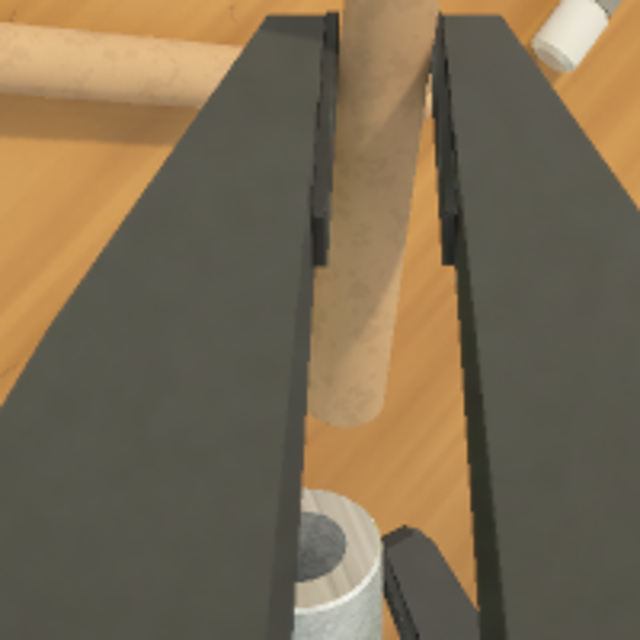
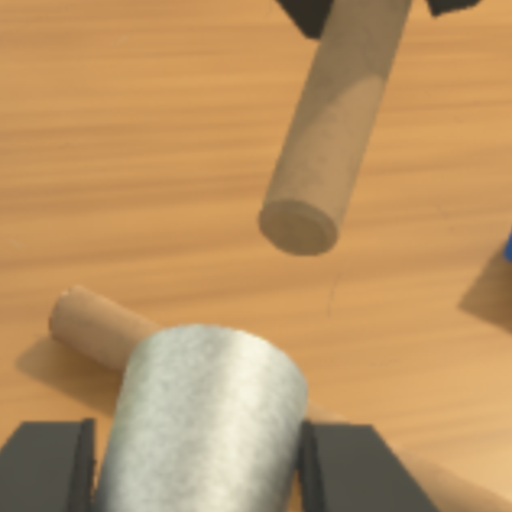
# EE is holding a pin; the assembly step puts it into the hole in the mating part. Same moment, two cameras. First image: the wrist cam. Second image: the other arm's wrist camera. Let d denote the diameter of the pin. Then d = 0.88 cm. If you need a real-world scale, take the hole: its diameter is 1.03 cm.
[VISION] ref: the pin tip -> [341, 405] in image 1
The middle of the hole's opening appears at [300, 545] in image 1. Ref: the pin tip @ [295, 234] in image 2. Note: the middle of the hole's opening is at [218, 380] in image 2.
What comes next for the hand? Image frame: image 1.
Swing the pin's rear end 6 degrees left, pivoting on its leading end. Move the pin 4.9 mm left and 0.6 mm to the near side. Then push it straight in.
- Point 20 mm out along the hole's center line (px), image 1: [295, 405]
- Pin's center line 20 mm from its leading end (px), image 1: [361, 249]
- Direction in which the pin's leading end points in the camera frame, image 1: [-0.12, 0.90, 0.42]
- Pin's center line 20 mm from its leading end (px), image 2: [340, 99]
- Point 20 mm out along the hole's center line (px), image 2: [251, 230]
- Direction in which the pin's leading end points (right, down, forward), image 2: [-0.28, 0.83, -0.49]
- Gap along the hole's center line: 19.2 mm
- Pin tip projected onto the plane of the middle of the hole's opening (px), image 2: [266, 380]
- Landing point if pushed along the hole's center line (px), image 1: [344, 539]

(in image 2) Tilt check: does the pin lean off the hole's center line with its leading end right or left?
Left

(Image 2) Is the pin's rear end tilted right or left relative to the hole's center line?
Right
